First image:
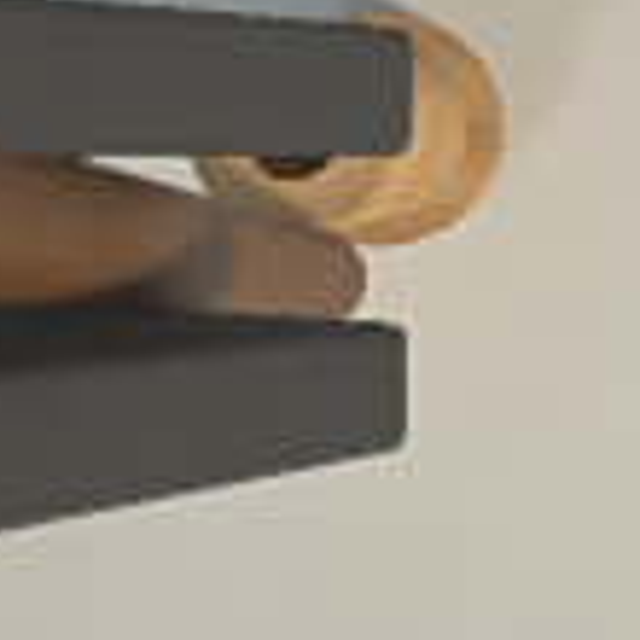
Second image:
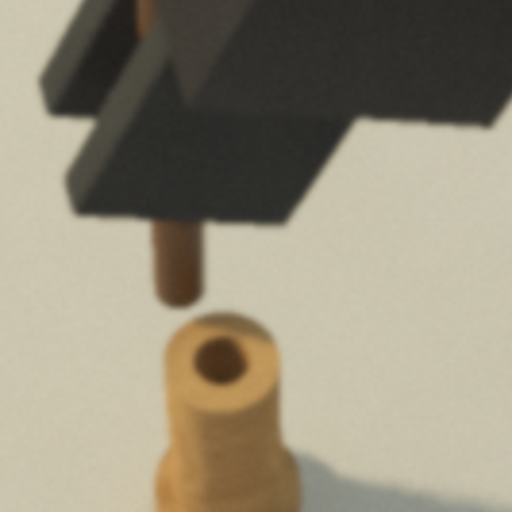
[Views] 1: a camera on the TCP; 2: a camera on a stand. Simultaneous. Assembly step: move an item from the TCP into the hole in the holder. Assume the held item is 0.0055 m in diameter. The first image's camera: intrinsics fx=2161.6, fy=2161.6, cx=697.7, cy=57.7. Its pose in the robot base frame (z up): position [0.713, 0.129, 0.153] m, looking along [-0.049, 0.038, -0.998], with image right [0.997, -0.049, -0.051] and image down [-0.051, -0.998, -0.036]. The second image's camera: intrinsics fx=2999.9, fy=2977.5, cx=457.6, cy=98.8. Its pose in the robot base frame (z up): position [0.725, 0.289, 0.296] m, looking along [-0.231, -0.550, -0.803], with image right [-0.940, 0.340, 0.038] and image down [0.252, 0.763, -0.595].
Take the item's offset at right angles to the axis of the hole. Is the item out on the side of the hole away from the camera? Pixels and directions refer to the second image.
Yes
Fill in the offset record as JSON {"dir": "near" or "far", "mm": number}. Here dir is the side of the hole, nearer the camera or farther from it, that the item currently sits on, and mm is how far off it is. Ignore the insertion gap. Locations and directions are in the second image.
{"dir": "far", "mm": 8}
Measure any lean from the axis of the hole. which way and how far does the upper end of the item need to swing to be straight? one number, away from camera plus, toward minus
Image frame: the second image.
+6°
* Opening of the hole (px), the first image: [290, 128]
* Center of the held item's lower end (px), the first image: [318, 280]
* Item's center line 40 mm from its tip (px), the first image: [87, 236]
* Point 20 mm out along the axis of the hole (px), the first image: [190, 127]
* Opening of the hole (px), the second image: [221, 360]
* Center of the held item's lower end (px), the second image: [179, 286]
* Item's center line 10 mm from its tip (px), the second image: [178, 242]
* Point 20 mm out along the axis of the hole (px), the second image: [216, 254]
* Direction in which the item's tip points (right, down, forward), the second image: [-0.06, 0.51, 0.86]
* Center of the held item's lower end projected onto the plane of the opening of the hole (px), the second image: [180, 299]
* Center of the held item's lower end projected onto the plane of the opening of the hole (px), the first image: [328, 277]
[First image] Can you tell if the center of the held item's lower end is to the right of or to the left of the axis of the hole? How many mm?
Right, 2 mm
